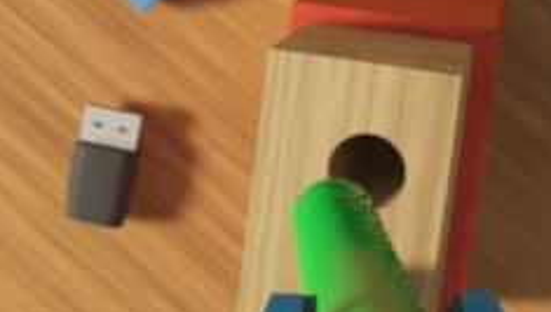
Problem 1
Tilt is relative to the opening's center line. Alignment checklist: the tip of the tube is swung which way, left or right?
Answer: left
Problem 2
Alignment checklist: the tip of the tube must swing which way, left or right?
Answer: right
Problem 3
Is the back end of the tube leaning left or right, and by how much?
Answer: Right, 10°
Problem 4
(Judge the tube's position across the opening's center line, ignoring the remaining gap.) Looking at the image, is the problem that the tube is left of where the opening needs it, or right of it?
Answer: It's right of it.
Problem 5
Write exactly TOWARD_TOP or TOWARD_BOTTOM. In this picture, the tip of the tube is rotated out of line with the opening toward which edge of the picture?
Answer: TOWARD_BOTTOM
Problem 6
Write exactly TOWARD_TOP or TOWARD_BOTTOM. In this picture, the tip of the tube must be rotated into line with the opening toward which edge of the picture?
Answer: TOWARD_TOP
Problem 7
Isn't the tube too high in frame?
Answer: Yes
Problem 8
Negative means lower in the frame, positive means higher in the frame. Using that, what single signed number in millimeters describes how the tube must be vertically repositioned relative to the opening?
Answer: -7.6 mm
